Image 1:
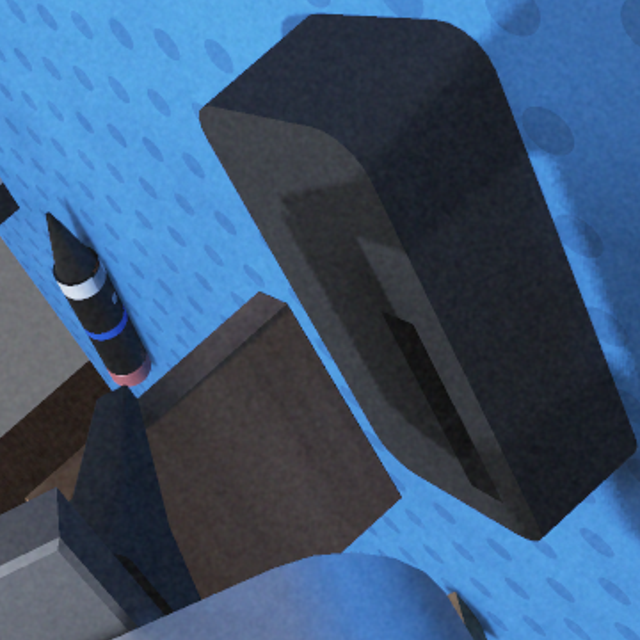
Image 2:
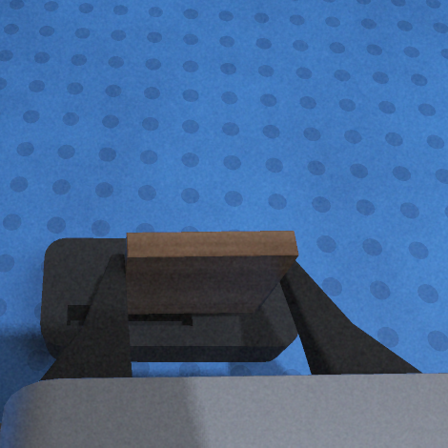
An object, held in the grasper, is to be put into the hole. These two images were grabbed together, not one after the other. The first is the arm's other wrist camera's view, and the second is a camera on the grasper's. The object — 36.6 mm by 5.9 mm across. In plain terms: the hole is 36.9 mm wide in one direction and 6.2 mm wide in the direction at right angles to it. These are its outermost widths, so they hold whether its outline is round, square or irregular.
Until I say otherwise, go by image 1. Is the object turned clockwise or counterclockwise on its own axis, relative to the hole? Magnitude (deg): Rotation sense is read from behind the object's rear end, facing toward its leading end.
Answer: 1° counterclockwise

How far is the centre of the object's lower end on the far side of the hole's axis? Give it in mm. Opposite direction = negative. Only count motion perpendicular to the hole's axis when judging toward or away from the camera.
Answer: -12

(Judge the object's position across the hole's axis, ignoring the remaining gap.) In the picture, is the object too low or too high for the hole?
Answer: It's too high in the picture.

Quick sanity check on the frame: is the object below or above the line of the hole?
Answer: Above
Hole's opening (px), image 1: (444,411)
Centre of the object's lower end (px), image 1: (334,398)
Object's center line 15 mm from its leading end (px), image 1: (249,475)
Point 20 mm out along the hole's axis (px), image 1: (339,507)
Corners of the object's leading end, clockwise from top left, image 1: (259,290), (287,302), (402,496), (374,479)
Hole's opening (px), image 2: (129,315)
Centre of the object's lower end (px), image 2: (188,303)
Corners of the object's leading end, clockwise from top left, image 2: (121,293), (253,292), (256,312), (122,314)
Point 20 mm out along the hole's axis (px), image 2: (132,291)
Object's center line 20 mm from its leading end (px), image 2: (199,275)
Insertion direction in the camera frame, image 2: [0.00, 0.50, 0.87]
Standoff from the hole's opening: 13 mm
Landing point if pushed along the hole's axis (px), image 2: (183,317)
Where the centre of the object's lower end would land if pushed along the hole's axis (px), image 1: (407,333)
